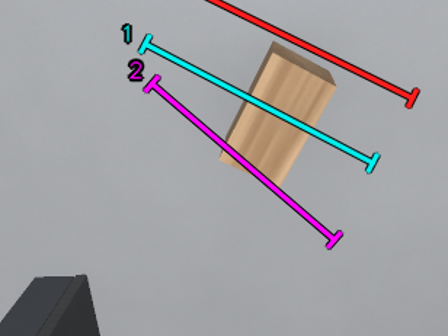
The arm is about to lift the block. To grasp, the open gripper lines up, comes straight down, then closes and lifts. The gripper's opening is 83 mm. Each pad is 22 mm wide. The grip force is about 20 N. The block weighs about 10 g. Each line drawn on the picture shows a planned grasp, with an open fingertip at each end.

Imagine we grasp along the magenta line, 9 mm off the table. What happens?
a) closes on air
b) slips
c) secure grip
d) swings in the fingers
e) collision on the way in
c
